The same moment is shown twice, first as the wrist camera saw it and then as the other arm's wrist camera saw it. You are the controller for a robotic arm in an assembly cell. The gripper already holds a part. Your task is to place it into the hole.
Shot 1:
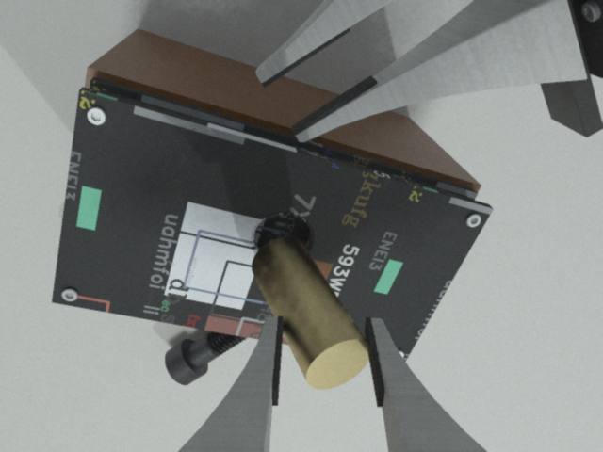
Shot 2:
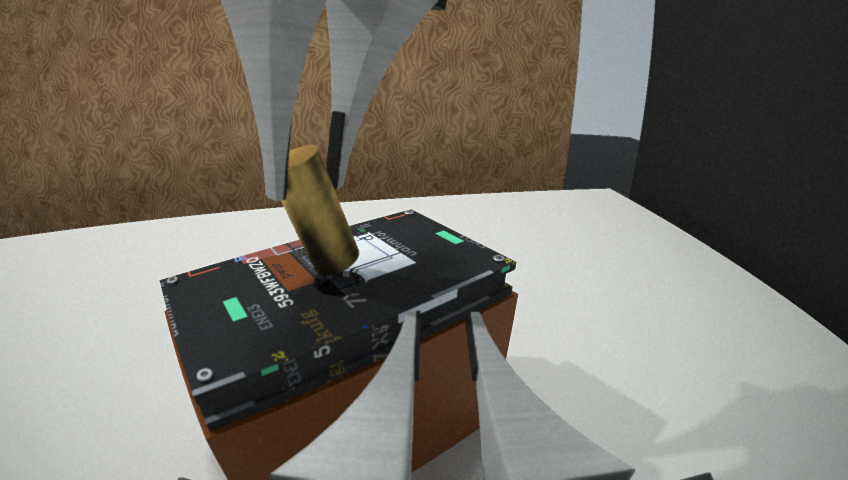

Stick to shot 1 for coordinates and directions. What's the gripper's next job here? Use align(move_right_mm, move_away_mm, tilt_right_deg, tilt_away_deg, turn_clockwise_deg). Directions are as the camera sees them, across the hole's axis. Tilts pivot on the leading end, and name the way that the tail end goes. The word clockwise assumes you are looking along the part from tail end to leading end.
align(2.2, -3.0, -15, -10, 0)
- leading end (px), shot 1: (279, 260)
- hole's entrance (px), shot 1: (282, 239)
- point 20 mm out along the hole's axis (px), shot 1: (288, 273)
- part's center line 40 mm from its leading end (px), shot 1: (333, 355)
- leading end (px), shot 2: (336, 259)
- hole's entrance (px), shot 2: (340, 281)
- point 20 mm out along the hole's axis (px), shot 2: (337, 233)
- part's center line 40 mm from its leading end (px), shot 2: (295, 167)
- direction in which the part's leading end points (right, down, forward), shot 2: [0.24, 0.79, 0.56]
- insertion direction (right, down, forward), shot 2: [-0.03, 0.90, 0.43]
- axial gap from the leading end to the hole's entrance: 0.008 m
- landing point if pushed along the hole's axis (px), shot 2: (337, 276)
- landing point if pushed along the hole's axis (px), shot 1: (277, 248)
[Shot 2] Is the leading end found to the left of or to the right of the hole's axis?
left
